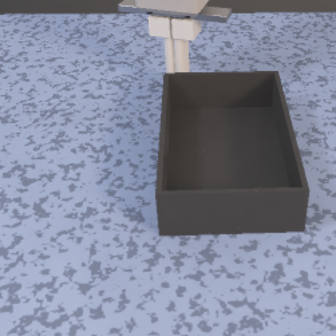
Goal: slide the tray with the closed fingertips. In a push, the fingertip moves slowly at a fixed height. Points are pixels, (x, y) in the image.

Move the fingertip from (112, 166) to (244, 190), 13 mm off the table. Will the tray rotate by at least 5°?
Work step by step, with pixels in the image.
In the image, it goes mostly right.
The center of mass is at (226, 149).
The push's line passes below the center of mass.
Pushing right, below the center of mass, turns it counterclockwise.
Answer: Yes
